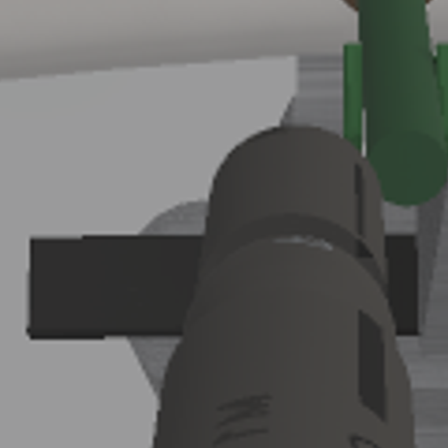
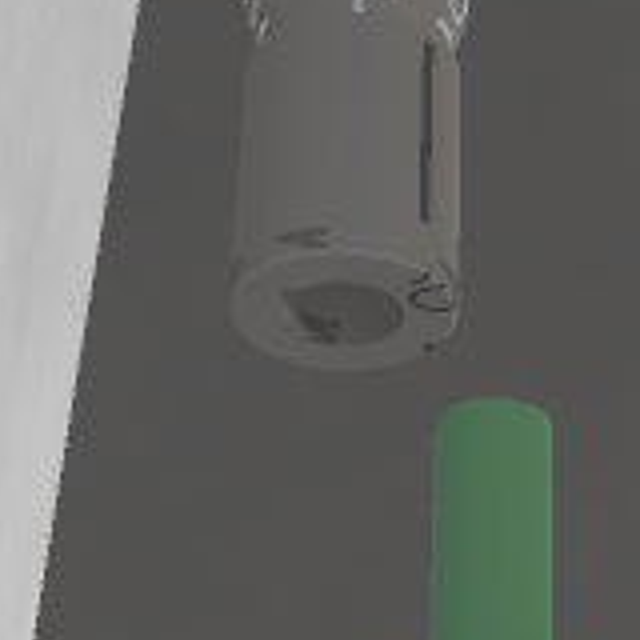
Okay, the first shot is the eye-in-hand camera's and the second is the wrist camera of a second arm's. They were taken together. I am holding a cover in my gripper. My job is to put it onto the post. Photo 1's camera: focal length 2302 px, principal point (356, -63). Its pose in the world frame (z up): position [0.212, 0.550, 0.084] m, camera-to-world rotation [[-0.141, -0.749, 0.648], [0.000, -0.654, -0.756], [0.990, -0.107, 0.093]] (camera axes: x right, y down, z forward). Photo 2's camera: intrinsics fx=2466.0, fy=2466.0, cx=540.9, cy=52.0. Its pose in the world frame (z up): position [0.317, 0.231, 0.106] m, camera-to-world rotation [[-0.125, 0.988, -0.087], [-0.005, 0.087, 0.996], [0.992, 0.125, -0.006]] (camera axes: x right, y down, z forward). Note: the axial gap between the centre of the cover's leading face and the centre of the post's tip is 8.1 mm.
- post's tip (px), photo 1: (407, 168)
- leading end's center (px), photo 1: (295, 204)
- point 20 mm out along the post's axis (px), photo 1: (417, 266)
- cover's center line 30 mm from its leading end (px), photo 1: (288, 369)
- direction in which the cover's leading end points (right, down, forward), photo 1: [-0.01, -0.28, 0.96]
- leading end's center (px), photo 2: (343, 314)
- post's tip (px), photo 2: (493, 426)
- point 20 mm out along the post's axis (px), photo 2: (497, 159)
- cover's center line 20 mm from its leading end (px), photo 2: (354, 65)
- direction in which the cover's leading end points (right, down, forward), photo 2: [0.01, 0.79, -0.61]
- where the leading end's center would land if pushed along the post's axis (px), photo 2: (336, 428)
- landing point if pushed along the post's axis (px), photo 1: (296, 167)
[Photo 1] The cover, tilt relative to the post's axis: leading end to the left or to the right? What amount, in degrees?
right, 1°
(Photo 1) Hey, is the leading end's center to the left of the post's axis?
yes
